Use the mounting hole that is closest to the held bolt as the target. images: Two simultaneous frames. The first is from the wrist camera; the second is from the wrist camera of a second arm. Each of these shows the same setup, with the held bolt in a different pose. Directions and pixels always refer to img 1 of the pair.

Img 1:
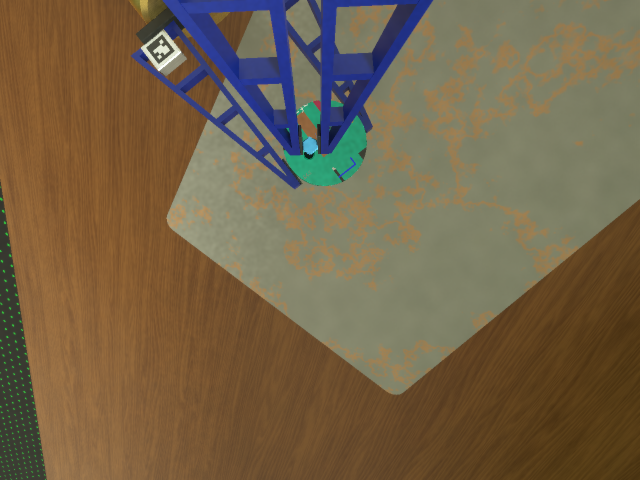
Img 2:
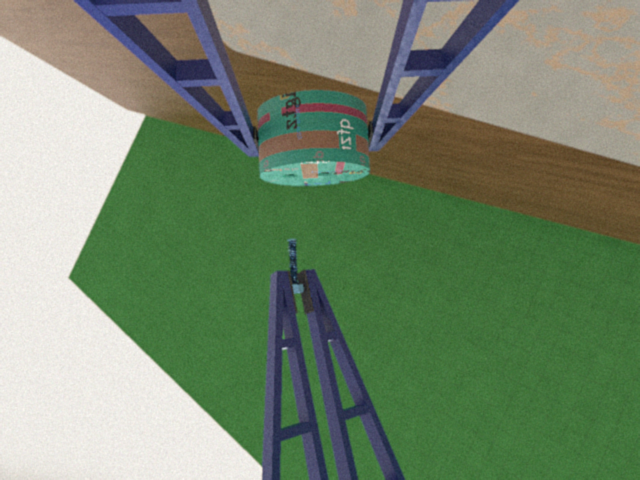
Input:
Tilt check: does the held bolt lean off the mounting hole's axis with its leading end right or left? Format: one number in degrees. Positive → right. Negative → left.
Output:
0

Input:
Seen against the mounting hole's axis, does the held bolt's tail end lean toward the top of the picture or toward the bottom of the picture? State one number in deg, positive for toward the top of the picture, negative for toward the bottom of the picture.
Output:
0

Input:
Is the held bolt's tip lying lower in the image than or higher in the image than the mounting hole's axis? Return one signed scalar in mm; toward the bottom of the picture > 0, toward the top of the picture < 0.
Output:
1

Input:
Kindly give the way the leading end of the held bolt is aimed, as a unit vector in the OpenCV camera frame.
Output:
[-0.04, -0.13, 0.99]

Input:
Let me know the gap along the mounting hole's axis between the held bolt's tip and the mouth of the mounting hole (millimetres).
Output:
26 mm

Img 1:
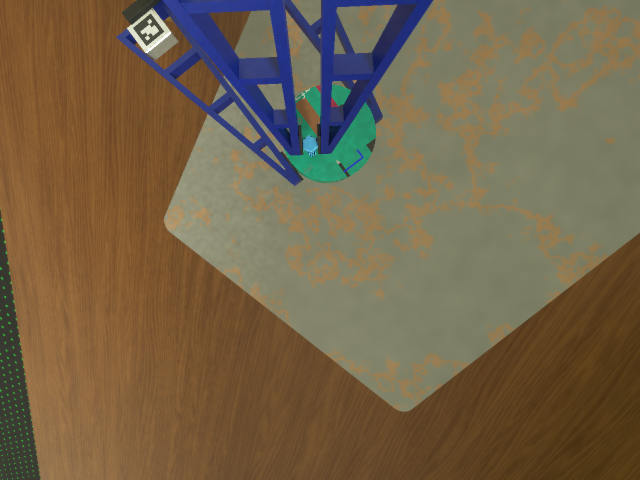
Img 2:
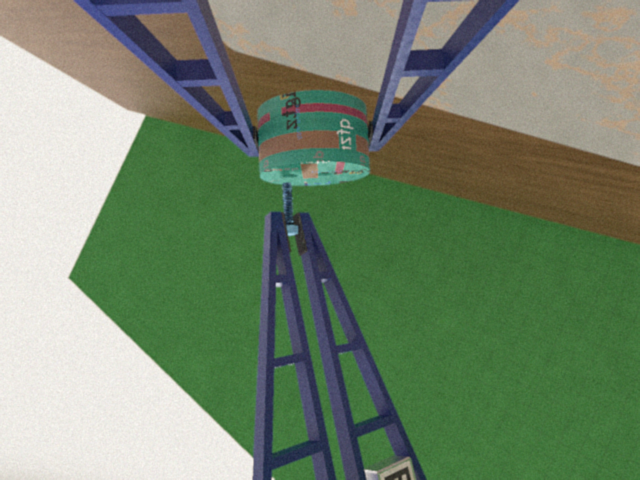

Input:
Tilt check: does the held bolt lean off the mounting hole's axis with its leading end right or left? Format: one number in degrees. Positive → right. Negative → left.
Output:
2

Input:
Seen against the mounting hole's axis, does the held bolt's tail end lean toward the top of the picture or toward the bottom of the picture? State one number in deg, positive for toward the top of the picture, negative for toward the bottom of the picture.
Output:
4

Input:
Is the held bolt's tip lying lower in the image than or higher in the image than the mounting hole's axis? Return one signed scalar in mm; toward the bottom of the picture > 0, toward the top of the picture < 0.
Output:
4

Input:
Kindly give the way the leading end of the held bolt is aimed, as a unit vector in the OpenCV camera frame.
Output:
[0.02, -0.04, 1.00]

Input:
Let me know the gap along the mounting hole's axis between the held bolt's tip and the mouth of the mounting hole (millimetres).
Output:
2 mm
